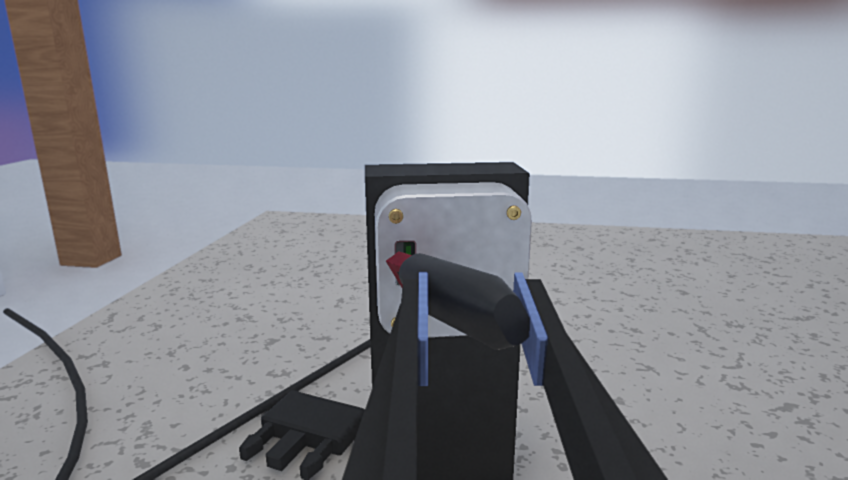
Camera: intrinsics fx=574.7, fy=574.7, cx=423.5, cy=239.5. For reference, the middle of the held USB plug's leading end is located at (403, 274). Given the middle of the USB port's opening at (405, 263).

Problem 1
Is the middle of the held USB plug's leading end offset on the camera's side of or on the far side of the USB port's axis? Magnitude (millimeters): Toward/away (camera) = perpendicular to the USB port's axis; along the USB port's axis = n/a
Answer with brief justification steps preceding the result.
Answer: Tip at (403, 274), USB port at (405, 263)
Gap along the axis ≈ 10.9 mm
Pushed straight in, it lands at (400, 260)
Its miss has a component of 4.1 px towards the camera
Scale that way ≈ 3.41 px/mm
Offset = 4.1 / 3.41 = 1.2 mm
=> camera's side, 1.2 mm
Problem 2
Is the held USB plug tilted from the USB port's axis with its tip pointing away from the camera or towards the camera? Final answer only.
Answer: away
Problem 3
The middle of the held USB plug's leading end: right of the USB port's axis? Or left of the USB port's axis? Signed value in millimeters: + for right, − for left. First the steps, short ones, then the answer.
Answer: Tip at (403, 274), USB port at (405, 263)
Gap along the axis ≈ 10.9 mm
Pushed straight in, it lands at (400, 260)
Its miss has a component of 4.3 px left
Scale that way ≈ 3.63 px/mm
Offset = 4.3 / 3.63 = 1.2 mm
=> -1.2
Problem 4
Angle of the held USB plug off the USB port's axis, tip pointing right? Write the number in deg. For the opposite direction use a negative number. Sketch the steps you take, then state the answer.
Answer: Tip at (403, 274)
50 mm back along its center line: (509, 318)
If it were straight, that would be at (422, 378)
The difference has a component of 97.3 px right
At about 5.65 px/mm, that's 97.3 / 5.65 = 17.2 mm
Its rear end leans asin(17.2 / 50) = 20° that way, so its tip points left
=> -20
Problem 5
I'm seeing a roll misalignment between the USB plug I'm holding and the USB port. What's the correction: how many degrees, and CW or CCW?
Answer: 28° CW
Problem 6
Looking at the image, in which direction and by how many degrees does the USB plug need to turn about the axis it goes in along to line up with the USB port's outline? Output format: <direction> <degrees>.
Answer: clockwise 28
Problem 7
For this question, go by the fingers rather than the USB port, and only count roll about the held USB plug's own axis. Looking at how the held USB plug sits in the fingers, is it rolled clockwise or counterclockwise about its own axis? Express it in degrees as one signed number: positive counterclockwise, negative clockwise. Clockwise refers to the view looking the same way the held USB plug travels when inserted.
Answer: 31
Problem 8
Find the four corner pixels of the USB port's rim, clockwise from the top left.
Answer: (395, 242), (414, 241), (415, 284), (396, 285)
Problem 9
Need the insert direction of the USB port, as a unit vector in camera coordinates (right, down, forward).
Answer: [-0.10, -0.30, 0.95]
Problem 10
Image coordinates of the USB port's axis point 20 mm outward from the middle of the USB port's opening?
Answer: (411, 291)
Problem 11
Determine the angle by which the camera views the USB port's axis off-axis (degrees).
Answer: 20°
